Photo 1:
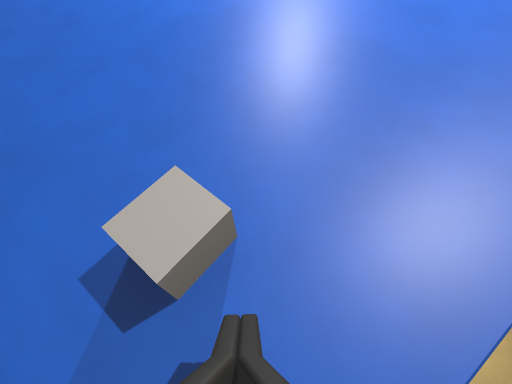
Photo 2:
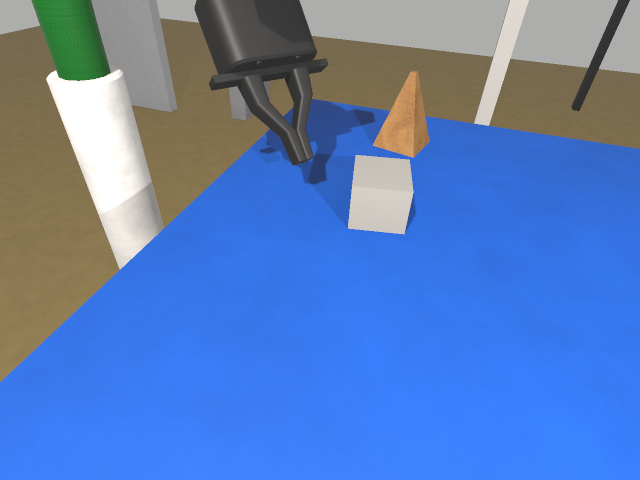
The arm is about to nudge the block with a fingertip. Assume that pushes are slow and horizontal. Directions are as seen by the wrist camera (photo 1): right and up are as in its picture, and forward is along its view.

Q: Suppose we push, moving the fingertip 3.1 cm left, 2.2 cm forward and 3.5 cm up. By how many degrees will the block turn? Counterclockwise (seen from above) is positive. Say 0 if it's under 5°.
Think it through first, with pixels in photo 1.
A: The push goes from (241, 329) to (182, 240).
In photo 1, it goes mostly up.
The center of mass is at (176, 232). Projected to the push's height, it's at (169, 221).
The push's line passes through the center of mass.
Pushing up, through the center of mass, slides it with almost no turn.
Answer: 0
